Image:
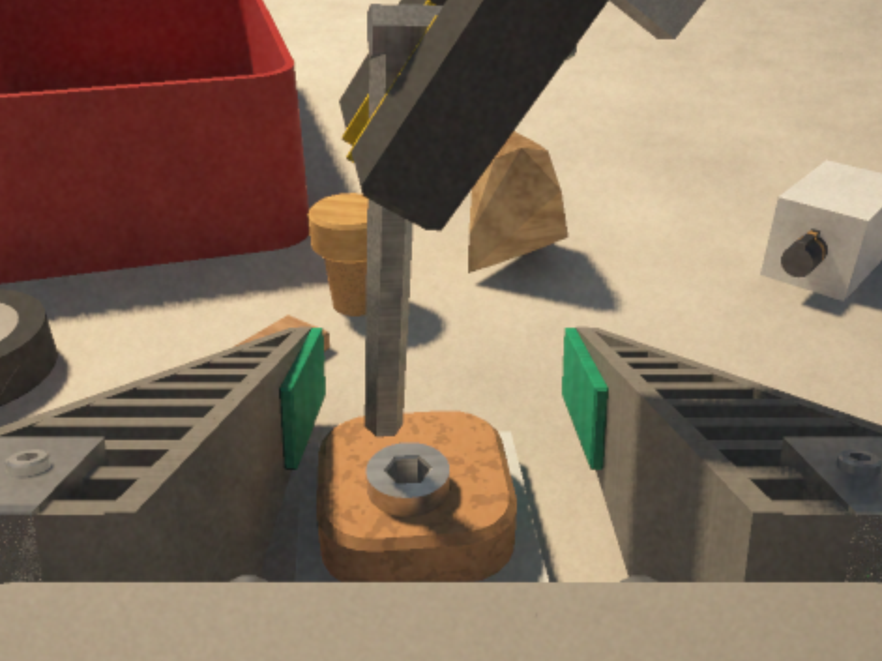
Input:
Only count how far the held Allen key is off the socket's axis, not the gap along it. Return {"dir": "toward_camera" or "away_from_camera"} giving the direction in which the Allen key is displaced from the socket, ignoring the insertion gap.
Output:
{"dir": "away_from_camera"}
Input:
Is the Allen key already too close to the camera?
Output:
No
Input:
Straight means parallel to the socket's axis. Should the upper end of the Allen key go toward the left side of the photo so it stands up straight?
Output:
Yes
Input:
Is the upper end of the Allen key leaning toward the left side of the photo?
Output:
No
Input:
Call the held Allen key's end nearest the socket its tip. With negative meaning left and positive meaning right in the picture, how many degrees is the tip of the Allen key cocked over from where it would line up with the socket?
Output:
-4°
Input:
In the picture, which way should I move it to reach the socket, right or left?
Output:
right
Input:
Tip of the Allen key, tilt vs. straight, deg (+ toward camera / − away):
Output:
-3°
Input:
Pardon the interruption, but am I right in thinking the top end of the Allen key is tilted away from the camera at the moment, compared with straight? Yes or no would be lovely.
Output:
No
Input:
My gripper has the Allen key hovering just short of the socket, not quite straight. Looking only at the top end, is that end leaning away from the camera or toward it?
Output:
Toward the camera.
